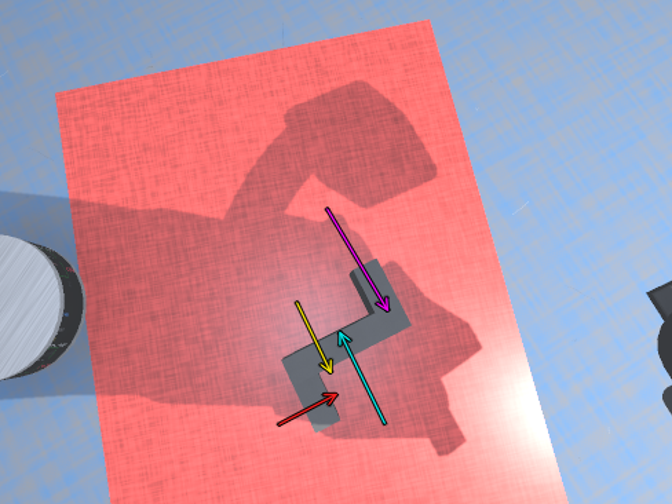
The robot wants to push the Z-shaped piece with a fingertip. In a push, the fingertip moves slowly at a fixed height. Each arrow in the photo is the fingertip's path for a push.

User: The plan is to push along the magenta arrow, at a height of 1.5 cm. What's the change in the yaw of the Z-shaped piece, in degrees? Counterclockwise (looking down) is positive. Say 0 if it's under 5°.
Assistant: -37
